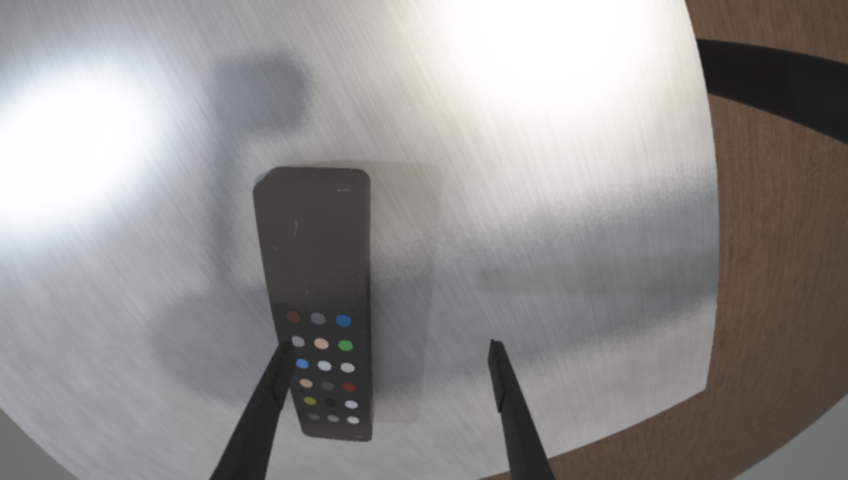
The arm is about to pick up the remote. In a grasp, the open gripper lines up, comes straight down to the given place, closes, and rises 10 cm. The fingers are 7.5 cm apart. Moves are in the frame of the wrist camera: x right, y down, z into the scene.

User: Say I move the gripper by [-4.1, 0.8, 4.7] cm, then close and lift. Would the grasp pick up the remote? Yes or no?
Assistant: Yes
